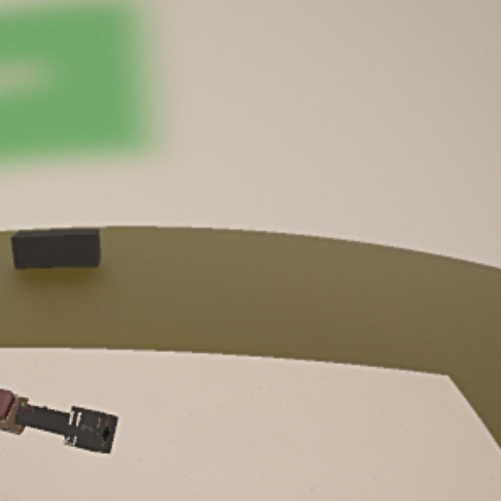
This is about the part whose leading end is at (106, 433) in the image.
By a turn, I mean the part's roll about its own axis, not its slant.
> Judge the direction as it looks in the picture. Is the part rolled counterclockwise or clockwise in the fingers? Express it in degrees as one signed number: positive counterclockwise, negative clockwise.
19
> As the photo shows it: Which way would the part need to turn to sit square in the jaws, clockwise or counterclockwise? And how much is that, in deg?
19° clockwise
